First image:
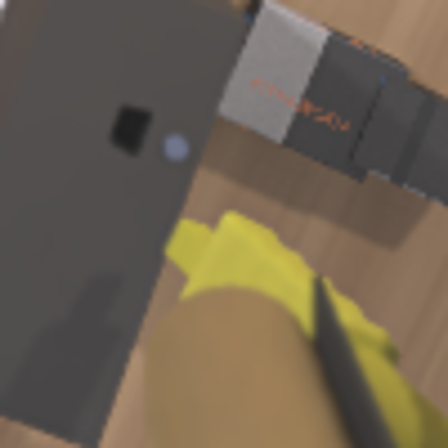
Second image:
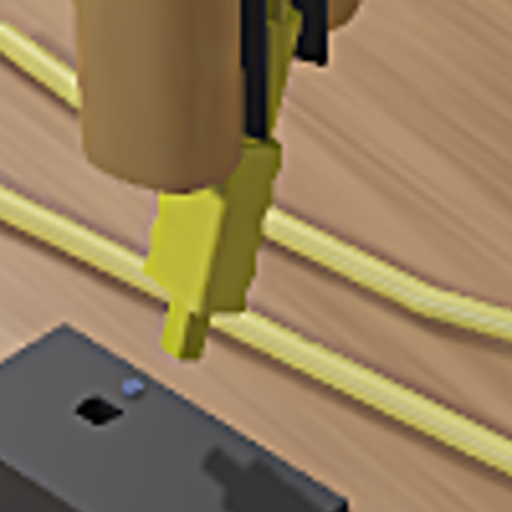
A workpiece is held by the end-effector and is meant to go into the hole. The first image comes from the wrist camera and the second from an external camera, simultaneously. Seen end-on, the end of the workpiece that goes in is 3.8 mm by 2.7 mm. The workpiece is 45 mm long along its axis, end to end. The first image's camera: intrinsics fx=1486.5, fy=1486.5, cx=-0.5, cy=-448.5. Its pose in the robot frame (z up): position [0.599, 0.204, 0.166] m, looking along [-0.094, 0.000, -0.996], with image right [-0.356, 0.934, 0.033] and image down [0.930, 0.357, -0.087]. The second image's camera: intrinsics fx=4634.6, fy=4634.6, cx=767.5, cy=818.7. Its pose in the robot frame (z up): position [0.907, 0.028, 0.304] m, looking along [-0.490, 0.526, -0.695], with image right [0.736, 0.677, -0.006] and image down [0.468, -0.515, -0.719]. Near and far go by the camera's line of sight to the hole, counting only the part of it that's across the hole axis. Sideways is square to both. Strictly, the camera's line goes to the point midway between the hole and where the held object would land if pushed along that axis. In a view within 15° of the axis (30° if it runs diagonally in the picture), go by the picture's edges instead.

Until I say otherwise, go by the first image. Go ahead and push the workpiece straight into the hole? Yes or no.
No. Swing the workpiece's tail end 16° left and 17° closer to the camera, pivoting on its tip. Roll it 10° counterclockwise, as seen from its tail end. Move the workpiece 0.7 mm left and 8.2 mm closer to the camera. Then guide it straight in.
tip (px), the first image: (184, 240)
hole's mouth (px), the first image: (130, 129)
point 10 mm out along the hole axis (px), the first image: (144, 165)
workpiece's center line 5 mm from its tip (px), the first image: (215, 270)
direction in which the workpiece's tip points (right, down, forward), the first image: [-0.39, -0.07, 0.92]
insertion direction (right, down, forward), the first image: [-0.03, 0.09, 1.00]
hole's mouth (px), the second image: (97, 411)
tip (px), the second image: (179, 352)
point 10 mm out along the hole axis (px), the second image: (86, 326)
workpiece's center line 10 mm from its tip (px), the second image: (202, 254)
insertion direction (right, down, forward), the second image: [0.01, 0.72, 0.70]
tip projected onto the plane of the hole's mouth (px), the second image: (186, 405)
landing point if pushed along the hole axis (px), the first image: (173, 213)

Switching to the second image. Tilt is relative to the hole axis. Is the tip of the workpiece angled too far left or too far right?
Too far left
